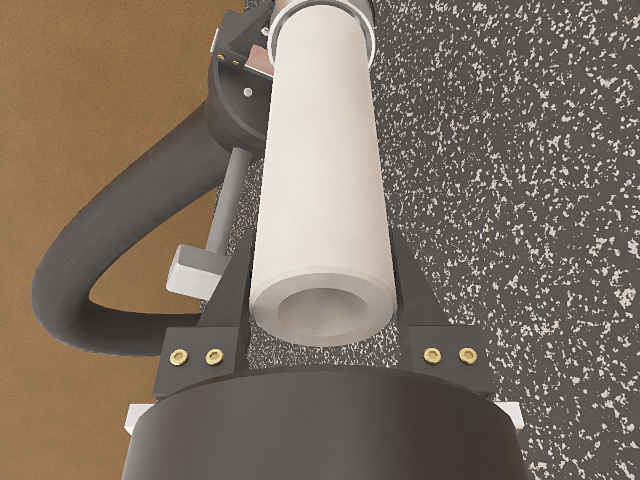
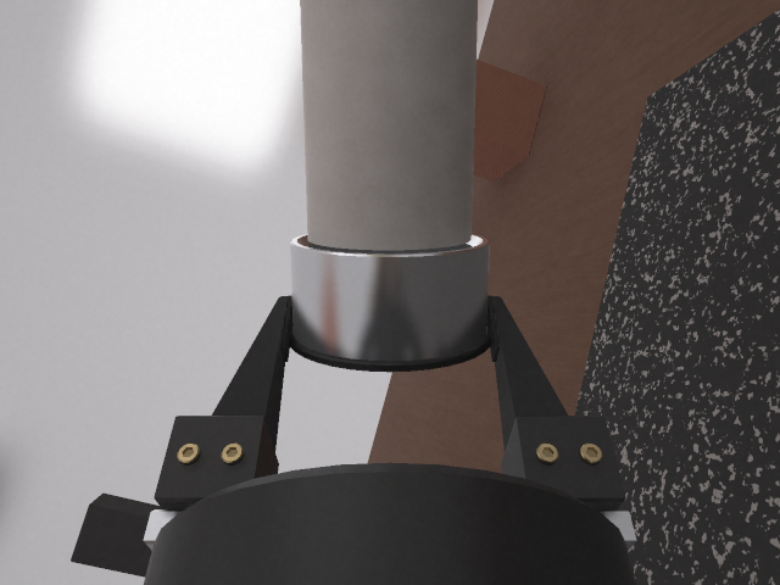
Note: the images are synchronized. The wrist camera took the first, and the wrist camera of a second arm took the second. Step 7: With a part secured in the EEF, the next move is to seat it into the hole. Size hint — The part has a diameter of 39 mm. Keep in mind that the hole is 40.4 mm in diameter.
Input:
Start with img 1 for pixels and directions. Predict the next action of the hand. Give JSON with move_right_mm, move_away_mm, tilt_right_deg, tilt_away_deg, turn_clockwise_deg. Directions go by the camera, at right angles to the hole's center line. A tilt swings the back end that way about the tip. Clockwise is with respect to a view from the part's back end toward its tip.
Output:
{"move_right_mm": 0.1, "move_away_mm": 0.1, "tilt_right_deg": 0, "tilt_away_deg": 0, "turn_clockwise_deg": 0}
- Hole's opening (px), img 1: (321,49)
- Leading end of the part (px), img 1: (321,49)
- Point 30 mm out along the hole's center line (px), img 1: (321,88)
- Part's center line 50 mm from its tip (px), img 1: (321,118)
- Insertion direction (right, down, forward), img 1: [0.00, -0.77, 0.64]
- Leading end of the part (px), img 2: (389,238)
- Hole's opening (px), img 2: (390,239)
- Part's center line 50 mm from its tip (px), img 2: (389,13)
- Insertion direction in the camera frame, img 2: [0.00, 0.97, 0.22]
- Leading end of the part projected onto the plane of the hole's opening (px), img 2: (389,239)
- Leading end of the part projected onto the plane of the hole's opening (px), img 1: (321,49)
